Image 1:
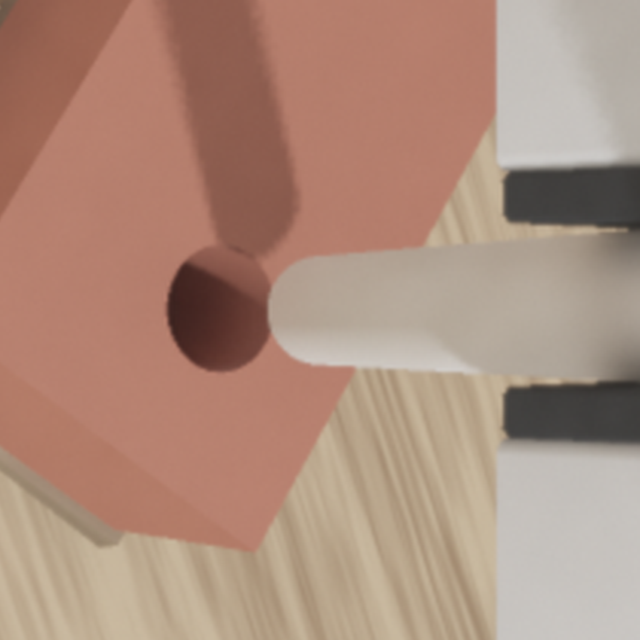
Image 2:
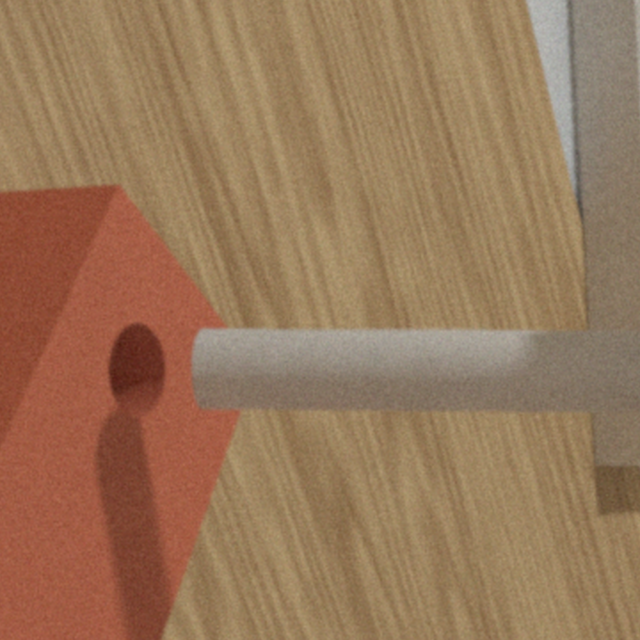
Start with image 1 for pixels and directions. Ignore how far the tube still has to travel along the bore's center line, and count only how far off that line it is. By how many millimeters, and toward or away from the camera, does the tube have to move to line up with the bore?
2.3 mm toward the camera.

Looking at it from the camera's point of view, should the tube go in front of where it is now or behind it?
front

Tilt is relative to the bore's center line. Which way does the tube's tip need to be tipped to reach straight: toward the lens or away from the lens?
Toward the lens, by 17°.
